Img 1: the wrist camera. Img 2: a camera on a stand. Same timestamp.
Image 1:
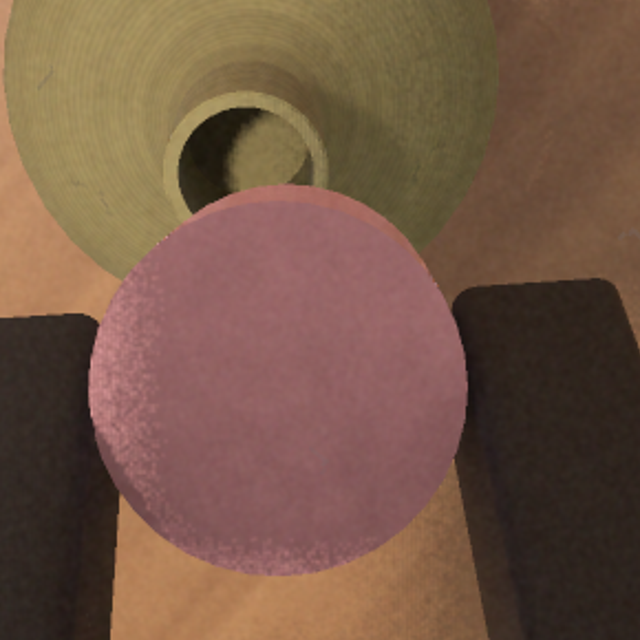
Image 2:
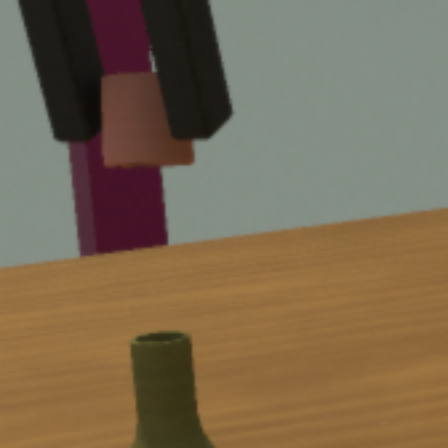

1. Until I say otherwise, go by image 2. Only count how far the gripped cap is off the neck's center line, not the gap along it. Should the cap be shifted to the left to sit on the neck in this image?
Yes

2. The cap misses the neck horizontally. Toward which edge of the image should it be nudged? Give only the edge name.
left

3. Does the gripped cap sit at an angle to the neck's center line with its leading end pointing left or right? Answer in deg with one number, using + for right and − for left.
-4

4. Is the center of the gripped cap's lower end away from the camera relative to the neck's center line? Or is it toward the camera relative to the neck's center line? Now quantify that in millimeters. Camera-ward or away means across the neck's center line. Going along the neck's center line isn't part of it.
3.3 mm toward

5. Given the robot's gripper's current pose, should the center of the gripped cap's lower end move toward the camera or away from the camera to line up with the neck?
Away

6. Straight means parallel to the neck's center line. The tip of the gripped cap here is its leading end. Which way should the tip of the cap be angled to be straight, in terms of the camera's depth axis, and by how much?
Away from the camera, 9°

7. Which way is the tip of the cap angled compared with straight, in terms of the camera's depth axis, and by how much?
Toward the camera, 9°
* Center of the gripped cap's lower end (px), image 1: (287, 341)
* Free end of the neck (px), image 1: (246, 173)
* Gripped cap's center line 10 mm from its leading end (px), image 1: (282, 369)
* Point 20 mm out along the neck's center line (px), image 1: (240, 242)
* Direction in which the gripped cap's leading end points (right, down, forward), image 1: [-0.04, -0.06, 1.00]
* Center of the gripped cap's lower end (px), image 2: (148, 165)
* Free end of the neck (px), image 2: (160, 337)
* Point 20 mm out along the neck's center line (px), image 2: (150, 233)
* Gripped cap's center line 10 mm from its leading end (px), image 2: (147, 110)
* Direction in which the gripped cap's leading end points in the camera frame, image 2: [0.03, 1.00, 0.07]
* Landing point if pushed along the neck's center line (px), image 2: (165, 340)
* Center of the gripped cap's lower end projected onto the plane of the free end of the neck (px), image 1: (284, 204)
